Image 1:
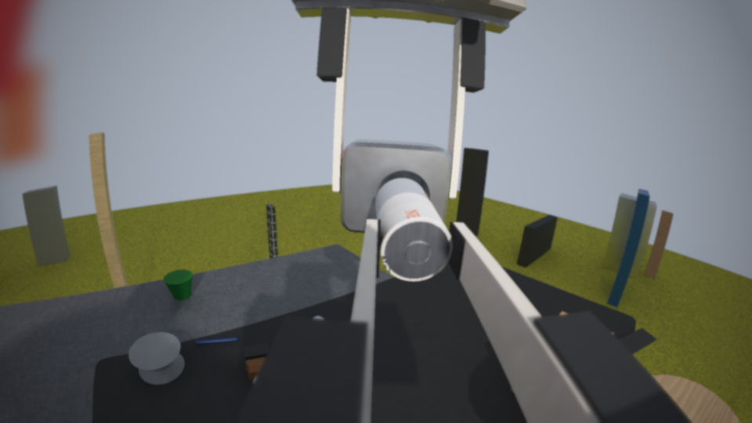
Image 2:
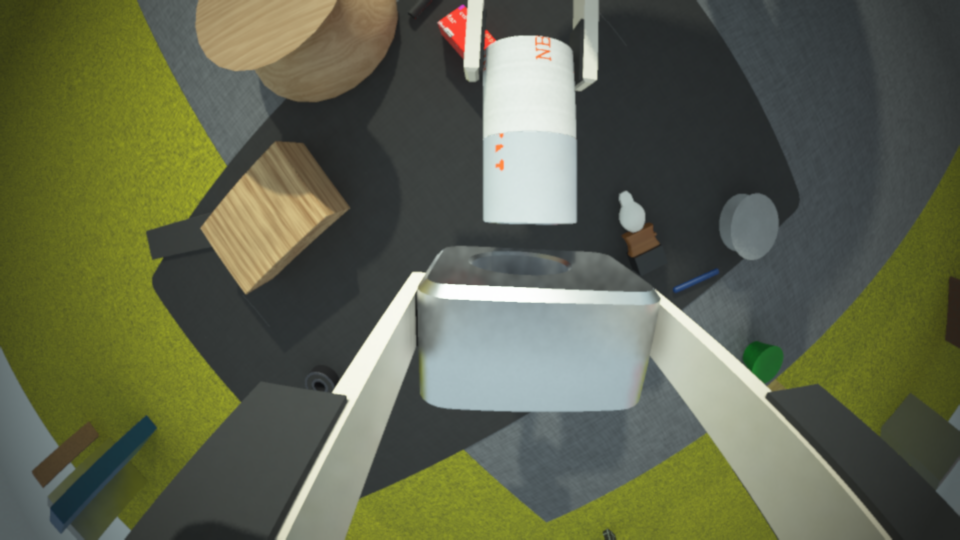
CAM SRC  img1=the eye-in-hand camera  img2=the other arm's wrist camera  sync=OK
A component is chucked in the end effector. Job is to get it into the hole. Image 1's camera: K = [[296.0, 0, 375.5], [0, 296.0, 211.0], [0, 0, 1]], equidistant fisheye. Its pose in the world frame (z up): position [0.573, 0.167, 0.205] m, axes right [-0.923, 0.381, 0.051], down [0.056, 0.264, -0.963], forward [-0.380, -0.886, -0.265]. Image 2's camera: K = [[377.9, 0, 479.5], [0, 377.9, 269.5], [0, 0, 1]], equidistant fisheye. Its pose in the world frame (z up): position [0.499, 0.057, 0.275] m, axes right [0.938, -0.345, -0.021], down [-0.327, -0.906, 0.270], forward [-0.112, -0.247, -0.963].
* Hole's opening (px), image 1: (403, 197)
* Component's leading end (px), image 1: (401, 202)
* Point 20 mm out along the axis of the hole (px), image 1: (406, 207)
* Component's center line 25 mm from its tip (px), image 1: (407, 222)
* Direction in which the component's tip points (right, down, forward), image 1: [-0.04, -0.37, 0.93]
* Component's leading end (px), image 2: (530, 222)
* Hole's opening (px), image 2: (520, 261)
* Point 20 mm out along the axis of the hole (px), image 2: (524, 191)
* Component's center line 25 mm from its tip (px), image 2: (529, 134)
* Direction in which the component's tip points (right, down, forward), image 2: [0.00, 0.99, 0.16]
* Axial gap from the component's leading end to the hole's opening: 11.4 mm
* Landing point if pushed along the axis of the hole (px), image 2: (527, 262)
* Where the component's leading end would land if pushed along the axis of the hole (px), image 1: (399, 197)
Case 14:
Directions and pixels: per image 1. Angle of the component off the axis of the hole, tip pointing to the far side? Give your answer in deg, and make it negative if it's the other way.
-5
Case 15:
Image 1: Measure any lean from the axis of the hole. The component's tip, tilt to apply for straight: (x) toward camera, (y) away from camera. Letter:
y
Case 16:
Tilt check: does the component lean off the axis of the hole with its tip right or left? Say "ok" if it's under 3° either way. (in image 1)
ok
